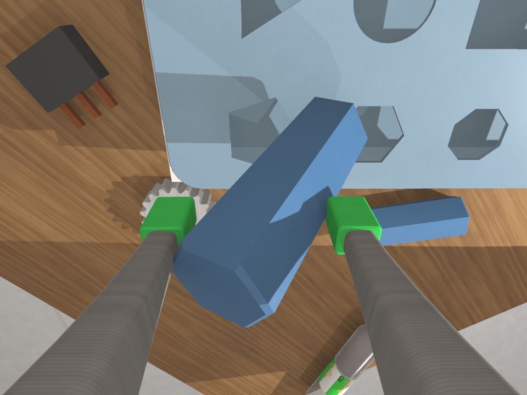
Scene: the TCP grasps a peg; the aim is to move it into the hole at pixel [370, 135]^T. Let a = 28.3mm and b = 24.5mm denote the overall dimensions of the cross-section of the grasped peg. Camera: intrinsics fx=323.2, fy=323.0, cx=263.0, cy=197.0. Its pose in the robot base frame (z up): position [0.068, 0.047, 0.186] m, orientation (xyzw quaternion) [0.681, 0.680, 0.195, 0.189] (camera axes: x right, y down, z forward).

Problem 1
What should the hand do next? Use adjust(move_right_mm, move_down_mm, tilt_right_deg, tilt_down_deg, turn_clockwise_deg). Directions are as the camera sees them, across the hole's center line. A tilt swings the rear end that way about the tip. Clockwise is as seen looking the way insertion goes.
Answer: adjust(19.2, 6.9, 28, -9, 0)
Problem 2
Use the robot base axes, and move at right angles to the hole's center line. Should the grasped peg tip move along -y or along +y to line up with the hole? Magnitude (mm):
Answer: +y, 19.2 mm
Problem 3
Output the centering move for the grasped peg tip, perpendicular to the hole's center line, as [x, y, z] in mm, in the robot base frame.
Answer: [6.8, 19.2, 0.0]
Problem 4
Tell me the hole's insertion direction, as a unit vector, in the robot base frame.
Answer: [0.00, 0.00, -1.00]
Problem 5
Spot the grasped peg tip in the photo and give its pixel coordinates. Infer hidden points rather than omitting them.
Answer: (331, 129)
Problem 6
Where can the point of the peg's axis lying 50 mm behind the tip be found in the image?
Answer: (273, 210)
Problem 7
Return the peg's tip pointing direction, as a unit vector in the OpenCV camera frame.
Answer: [0.47, -0.59, 0.66]
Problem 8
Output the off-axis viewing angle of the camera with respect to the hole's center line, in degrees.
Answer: 27°
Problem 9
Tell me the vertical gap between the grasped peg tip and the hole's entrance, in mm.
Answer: 11.1 mm
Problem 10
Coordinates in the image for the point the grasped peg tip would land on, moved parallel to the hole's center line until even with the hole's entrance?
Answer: (326, 119)
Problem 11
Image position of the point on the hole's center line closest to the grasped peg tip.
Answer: (378, 145)
